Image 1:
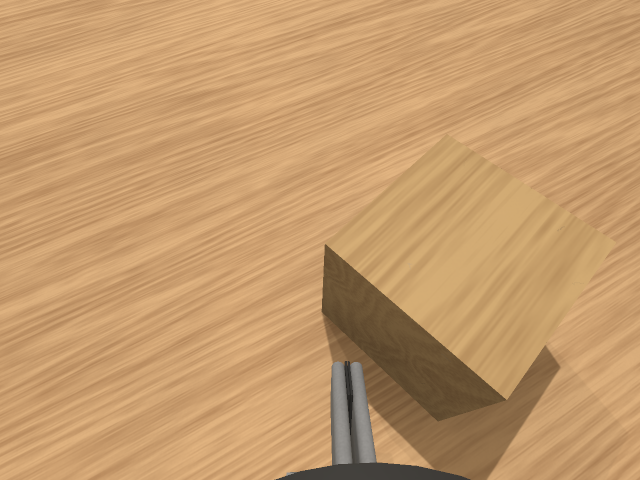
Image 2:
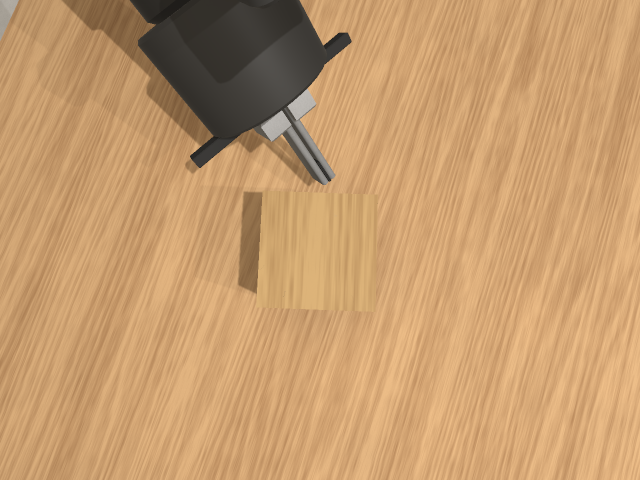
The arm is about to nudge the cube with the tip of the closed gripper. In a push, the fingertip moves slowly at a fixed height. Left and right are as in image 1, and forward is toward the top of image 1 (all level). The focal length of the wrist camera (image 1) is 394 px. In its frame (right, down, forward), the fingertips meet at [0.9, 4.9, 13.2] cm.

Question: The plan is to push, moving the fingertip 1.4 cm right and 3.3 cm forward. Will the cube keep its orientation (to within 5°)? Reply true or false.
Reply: false

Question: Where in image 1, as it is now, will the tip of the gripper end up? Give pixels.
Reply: [380, 292]

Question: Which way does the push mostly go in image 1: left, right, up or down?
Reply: up

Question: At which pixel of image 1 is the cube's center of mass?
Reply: [442, 283]
